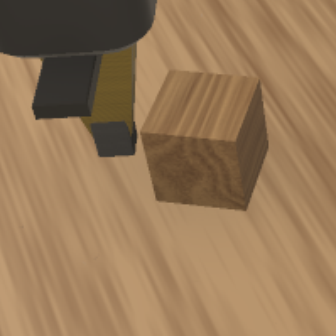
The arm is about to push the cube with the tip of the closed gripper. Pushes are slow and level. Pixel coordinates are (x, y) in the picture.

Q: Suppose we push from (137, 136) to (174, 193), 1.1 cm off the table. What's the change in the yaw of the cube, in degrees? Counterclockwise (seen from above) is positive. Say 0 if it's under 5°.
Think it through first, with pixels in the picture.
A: In the picture, it goes mostly down.
The center of mass is at (207, 139). Projected to the push's height, it's at (209, 152).
The push's line passes left of the center of mass.
Pushing down, left of the center of mass, turns it counterclockwise.
Answer: 32
